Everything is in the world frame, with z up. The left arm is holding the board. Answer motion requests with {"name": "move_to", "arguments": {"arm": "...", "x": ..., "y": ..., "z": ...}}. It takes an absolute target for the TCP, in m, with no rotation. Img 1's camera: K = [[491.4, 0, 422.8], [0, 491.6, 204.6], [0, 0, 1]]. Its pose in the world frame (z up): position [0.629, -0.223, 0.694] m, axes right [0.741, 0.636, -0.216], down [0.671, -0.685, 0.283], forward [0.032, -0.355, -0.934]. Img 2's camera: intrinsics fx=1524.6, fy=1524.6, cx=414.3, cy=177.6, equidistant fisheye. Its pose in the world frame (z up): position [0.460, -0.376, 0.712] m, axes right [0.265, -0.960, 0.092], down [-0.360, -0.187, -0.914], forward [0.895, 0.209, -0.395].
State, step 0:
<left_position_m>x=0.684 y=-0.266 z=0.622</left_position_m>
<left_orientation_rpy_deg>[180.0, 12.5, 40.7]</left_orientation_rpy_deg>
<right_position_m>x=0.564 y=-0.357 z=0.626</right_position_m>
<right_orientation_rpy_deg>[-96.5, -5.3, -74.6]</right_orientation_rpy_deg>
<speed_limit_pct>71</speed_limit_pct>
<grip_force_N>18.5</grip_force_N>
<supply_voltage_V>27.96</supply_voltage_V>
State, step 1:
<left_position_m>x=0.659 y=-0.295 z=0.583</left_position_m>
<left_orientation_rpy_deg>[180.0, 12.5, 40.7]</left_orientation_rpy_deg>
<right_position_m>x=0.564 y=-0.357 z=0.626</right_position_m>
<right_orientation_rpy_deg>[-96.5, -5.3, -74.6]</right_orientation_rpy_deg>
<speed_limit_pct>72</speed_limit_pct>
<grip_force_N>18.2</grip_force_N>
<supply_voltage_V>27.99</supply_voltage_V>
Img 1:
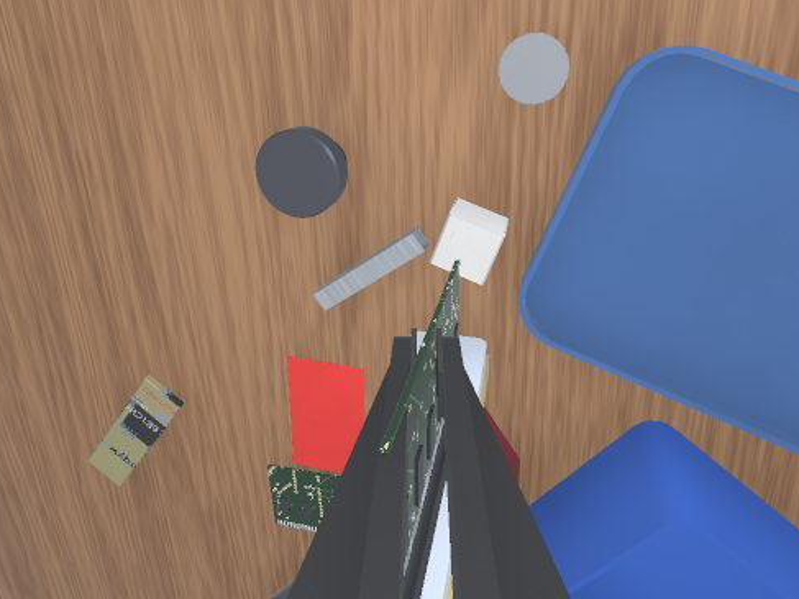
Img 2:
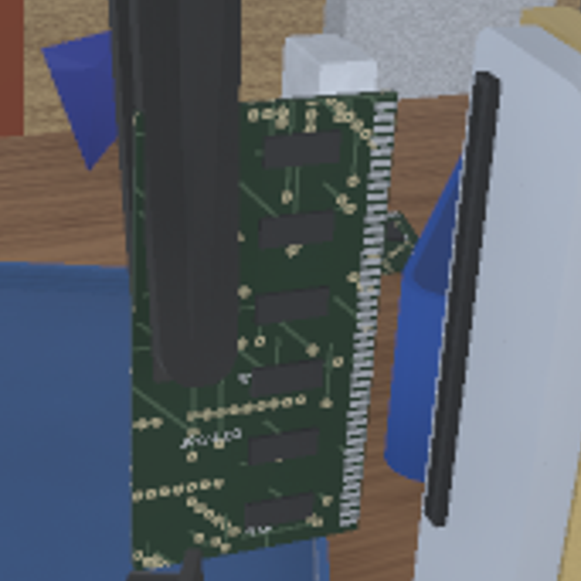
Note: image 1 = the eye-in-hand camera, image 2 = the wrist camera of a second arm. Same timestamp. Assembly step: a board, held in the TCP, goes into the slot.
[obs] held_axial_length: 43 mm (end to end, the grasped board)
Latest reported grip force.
18.2 N
